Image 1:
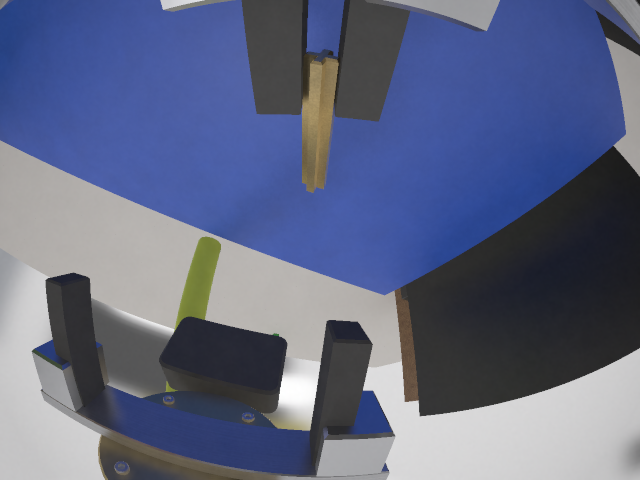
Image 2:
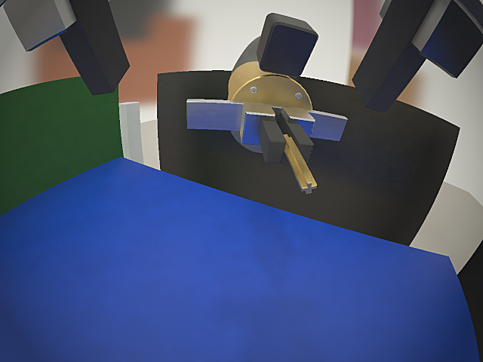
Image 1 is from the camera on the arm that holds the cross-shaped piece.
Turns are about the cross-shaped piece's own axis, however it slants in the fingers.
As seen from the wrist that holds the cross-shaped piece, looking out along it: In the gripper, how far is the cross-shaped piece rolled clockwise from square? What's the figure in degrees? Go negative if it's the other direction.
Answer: +17.0
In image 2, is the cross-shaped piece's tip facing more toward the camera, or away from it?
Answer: toward
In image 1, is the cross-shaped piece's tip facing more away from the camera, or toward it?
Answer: away
